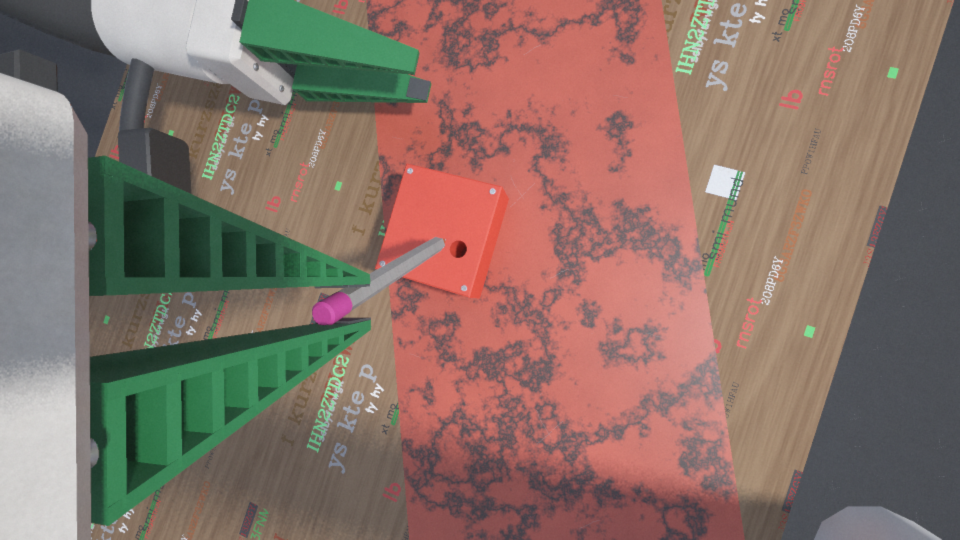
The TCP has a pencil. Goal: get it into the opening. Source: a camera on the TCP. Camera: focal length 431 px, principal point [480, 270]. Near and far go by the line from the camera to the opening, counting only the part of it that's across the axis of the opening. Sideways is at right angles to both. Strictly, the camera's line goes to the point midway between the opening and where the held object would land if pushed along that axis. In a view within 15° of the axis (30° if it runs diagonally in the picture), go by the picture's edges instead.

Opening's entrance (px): [458, 249]
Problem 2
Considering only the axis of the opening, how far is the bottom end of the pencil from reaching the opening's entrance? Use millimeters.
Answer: Hard to tell from this far: about 20 to 53 mm. A closer look would help.
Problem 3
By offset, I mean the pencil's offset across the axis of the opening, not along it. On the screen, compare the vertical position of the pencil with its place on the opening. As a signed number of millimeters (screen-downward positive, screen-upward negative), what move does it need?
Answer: +1.8 mm
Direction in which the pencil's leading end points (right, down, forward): [0.25, -0.27, 0.93]
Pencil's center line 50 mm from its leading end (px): [416, 257]
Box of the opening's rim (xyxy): [449, 240, 467, 258]
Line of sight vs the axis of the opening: 16.0 deg
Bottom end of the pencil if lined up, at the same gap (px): [449, 244]
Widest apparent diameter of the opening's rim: 18 px
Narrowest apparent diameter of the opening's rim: 17 px
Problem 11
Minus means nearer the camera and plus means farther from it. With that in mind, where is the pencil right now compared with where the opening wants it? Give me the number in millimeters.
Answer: +4.5 mm
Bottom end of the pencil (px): [445, 239]
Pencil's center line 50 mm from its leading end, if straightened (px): [420, 226]
